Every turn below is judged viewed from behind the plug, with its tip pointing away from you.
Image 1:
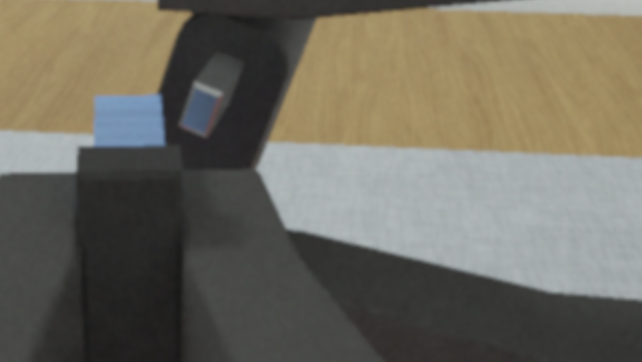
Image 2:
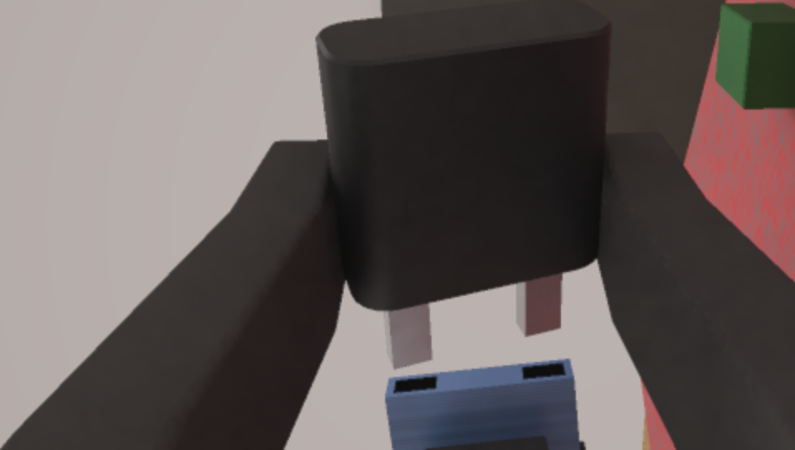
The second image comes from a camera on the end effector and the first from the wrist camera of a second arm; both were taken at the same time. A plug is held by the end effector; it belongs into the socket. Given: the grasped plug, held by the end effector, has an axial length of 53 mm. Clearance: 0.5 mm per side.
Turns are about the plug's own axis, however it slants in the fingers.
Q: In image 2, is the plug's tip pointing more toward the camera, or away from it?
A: Away
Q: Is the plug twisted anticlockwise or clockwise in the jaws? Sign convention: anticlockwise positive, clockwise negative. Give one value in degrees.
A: 18
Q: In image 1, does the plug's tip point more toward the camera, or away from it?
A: Toward
